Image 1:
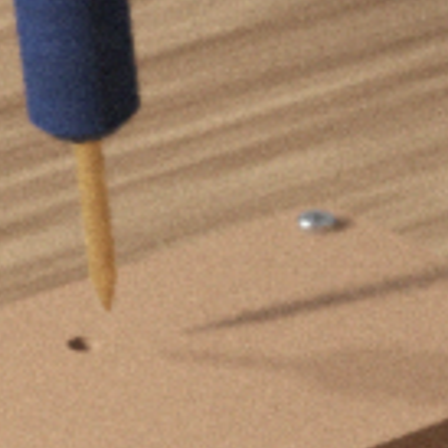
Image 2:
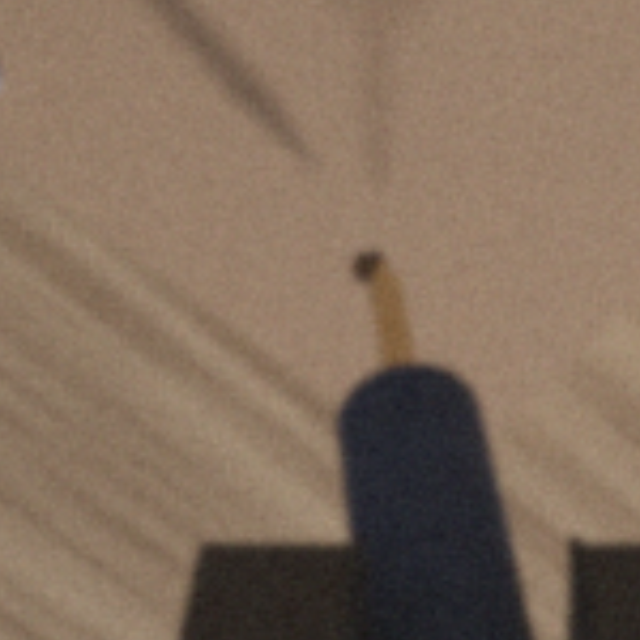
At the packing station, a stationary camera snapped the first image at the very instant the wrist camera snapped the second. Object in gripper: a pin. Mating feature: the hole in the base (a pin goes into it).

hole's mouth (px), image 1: (83, 343)
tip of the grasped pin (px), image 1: (108, 311)
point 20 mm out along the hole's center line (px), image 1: (80, 172)
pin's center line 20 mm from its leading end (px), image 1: (88, 145)
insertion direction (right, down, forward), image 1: [0.09, 0.90, 0.43]
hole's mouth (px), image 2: (370, 267)
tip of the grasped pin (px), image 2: (381, 262)
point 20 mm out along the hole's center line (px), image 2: (366, 380)
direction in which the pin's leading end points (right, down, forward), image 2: [-0.13, -0.49, 0.86]
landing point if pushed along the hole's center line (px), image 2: (381, 239)
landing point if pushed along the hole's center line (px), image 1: (108, 350)
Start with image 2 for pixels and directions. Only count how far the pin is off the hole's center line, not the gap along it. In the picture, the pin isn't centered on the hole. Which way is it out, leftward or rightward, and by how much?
Rightward, 1.0 mm
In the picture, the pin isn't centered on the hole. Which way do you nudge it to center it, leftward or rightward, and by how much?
Leftward, 1.0 mm
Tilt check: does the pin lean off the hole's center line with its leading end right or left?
left
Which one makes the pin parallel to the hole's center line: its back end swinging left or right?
left
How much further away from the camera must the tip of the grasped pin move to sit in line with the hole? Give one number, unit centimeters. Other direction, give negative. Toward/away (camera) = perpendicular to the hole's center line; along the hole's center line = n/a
0.30
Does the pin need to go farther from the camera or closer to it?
Farther from the camera, by 3.0 mm.
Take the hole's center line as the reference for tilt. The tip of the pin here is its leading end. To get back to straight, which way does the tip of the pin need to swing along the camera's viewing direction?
Away from the camera
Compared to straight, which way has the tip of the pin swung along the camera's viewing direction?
Toward the camera
